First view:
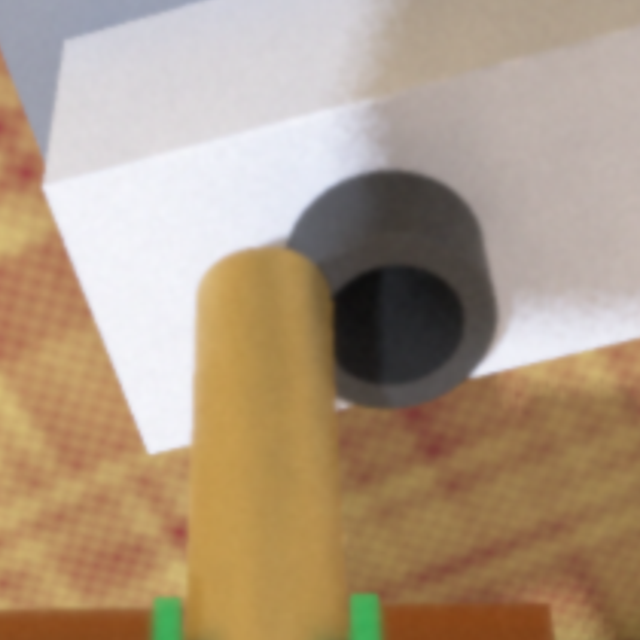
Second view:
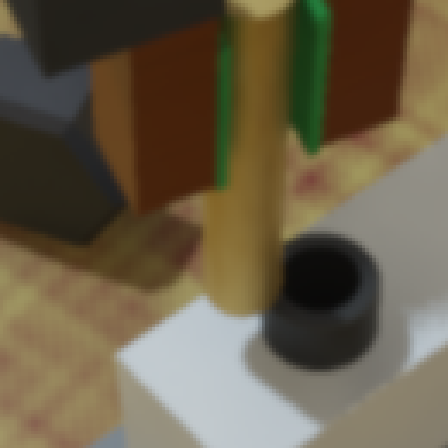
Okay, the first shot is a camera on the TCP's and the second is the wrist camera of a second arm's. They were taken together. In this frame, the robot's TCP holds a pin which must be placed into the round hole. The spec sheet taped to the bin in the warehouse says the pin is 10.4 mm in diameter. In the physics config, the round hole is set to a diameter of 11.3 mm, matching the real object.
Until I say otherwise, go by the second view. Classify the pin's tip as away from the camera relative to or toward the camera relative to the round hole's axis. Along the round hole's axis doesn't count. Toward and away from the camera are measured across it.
toward
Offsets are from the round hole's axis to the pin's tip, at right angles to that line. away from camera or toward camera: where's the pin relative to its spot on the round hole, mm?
toward camera, 1.5 mm
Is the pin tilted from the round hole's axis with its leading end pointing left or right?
left
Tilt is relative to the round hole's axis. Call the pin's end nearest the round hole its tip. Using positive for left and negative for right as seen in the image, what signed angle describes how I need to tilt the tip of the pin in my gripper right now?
-2°
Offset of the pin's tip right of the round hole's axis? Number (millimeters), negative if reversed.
-10.6
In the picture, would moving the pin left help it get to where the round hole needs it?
No
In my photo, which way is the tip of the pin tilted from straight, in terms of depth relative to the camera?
Away from the camera
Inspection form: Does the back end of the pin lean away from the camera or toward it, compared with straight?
The back end leans 6° toward the camera.
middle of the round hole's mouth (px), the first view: (393, 326)
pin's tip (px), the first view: (262, 300)
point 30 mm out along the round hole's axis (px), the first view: (427, 575)
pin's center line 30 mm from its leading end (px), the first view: (266, 587)
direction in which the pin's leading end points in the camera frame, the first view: [0.01, -0.74, 0.68]
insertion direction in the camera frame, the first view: [0.00, -0.65, 0.76]
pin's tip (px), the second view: (241, 284)
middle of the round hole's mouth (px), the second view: (320, 278)
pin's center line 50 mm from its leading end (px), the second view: (248, 60)
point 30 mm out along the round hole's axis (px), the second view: (322, 131)
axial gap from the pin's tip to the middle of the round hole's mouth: 0.7 mm
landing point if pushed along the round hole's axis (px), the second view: (241, 288)
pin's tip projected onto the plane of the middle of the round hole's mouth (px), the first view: (261, 295)
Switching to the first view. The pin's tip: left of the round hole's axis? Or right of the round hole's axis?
left
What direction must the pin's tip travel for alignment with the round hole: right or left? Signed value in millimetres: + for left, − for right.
-10.0
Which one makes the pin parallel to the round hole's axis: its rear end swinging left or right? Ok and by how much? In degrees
right, 1°
